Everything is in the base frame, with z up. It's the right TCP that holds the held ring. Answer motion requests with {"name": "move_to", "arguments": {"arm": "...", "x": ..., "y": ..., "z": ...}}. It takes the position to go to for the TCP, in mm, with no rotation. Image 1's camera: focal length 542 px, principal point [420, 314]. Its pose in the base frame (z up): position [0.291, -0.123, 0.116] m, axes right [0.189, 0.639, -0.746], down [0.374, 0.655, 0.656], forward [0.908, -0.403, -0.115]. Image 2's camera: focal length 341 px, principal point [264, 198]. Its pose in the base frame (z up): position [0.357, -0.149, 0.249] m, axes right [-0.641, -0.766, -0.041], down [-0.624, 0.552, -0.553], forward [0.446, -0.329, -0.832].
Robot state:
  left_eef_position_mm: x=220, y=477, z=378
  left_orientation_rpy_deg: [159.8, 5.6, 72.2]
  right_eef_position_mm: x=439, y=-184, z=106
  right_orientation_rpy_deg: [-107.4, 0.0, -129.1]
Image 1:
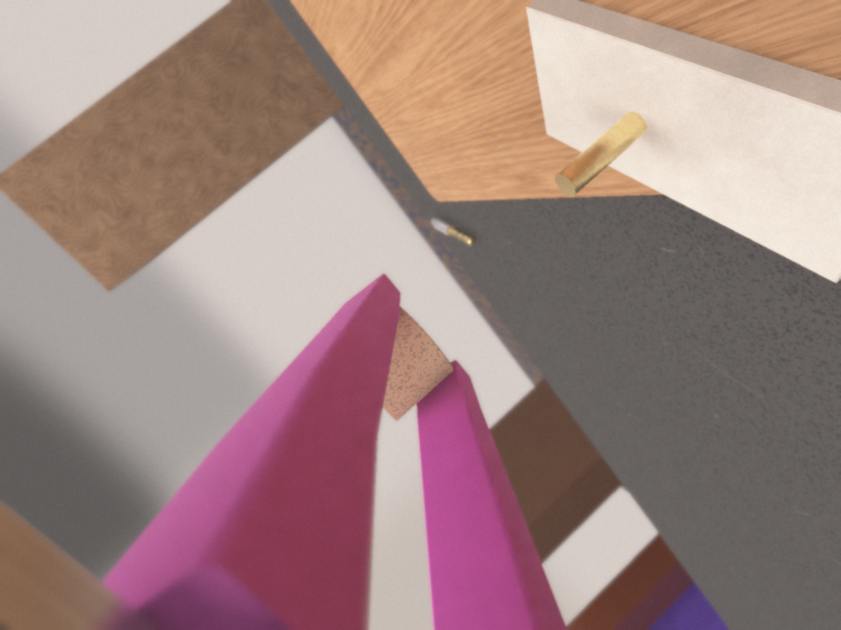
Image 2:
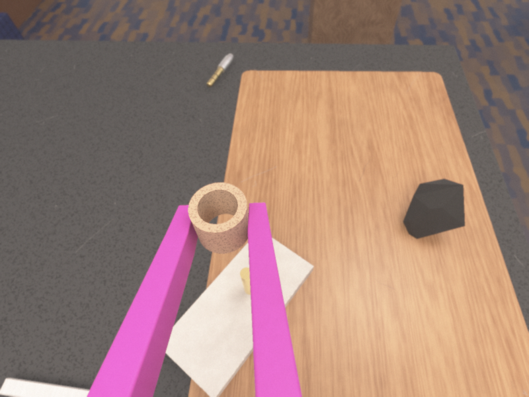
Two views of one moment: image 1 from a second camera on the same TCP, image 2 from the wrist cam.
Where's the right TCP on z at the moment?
106 mm
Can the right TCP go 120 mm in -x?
{"name": "move_to", "arguments": {"arm": "right", "x": 319, "y": -184, "z": 106}}
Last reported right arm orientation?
[-107.4, 0.0, -129.1]
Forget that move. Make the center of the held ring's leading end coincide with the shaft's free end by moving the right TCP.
{"name": "move_to", "arguments": {"arm": "right", "x": 437, "y": -189, "z": 44}}
